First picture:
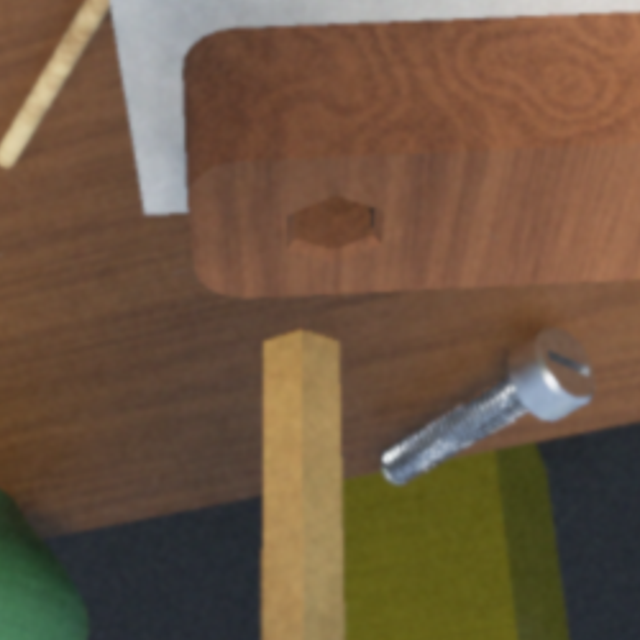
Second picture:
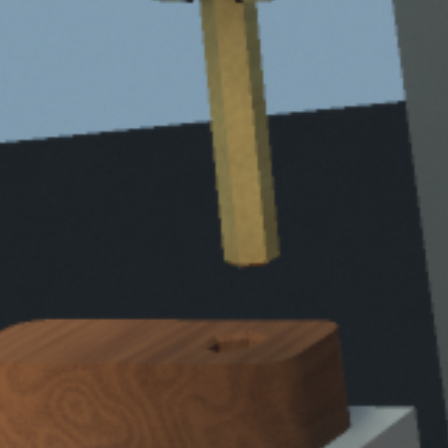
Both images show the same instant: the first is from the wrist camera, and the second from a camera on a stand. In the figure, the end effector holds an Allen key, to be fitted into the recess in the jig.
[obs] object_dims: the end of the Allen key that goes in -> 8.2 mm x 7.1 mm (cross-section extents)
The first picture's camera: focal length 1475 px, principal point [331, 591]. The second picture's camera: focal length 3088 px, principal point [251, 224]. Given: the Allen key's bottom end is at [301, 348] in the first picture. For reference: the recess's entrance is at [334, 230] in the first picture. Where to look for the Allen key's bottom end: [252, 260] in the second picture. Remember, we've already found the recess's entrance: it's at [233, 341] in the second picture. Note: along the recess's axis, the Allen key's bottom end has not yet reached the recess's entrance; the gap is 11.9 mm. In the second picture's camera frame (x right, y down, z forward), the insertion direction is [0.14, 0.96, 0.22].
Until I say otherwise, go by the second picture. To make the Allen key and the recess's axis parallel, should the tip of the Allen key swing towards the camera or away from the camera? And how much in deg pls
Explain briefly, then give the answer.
If it were straight, the Allen key would be seen about 76° from end-on
It's seen about 75° from end-on
Its tail end leans 76 - 75 = 1° towards the camera, so its tip points away from the camera
Answer: 1 degree towards
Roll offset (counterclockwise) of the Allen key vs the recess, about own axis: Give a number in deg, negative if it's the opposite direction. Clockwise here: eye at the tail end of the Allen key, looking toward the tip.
0
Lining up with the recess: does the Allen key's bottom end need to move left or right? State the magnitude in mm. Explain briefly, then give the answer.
Tip at [252, 260], recess at [233, 341]
Gap along the axis ≈ 11.9 mm
Pushed straight in, it lands at [263, 337]
Its miss has a component of 29.9 px right
Scale that way ≈ 6.74 px/mm
Offset = 29.9 / 6.74 = 4.4 mm
Answer: 4.4 mm left
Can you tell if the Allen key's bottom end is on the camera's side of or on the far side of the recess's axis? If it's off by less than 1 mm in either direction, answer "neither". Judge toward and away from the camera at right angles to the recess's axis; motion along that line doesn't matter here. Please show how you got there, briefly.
The second picture: tip at [252, 260], recess at [233, 341]
The first picture: tip at [301, 348], recess at [334, 230]
Let g be the gap along the axis, d the offset away from the second picture's camera, and s the offset to the right in the second picture
s ≈ 4.4 mm
In the second picture it looks 11.4 mm out along the axis: 0.97 g + 0.26 d = 11.4
In the first picture it looks -4.1 mm across the axis (right is positive): 0.44 d - 0.9 s = -4.1
Solving: g = 11.8 mm, d = -0.3 mm
Answer: neither
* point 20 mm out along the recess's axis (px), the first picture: [349, 410]
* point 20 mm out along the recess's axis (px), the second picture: [214, 211]
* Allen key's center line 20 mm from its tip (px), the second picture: [239, 128]
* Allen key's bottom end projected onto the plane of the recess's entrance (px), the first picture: [294, 244]
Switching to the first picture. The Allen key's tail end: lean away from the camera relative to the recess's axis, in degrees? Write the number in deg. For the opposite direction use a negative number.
0
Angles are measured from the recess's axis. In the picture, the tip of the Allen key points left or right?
right
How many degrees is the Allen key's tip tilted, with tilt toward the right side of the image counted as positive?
3°
